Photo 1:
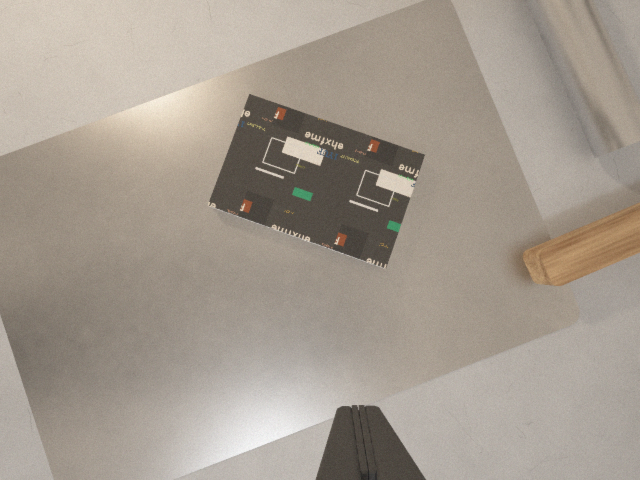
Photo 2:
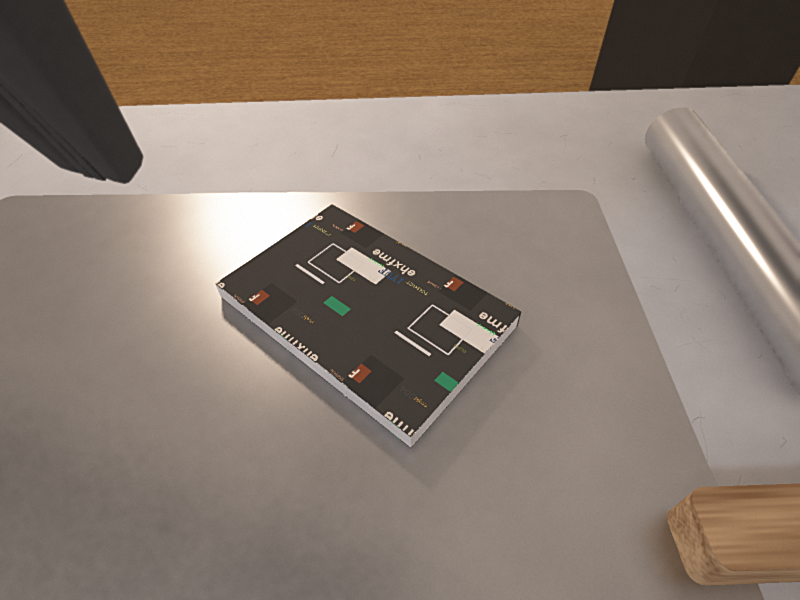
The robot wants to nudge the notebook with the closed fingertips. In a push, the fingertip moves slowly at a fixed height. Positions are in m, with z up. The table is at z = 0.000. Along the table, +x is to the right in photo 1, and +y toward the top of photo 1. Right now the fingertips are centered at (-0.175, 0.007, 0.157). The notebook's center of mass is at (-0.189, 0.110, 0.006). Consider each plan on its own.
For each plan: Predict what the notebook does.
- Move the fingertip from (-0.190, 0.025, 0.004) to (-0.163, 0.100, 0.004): It slides, and turns counterclockwise by about 25° (seen from above).
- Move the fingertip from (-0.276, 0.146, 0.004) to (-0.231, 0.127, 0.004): It slides along with almost no turn.
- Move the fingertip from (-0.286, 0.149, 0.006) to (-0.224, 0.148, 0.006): It slides, and turns clockwise by about 10° (seen from above).
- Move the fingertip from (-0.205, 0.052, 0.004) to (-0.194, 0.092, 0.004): It slides along with almost no turn.
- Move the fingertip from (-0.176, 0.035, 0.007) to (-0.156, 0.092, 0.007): It slides, and turns counterclockwise by about 20° (seen from above).
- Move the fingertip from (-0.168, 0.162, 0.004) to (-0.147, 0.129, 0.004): It slides, and turns clockwise by about 15° (seen from above).
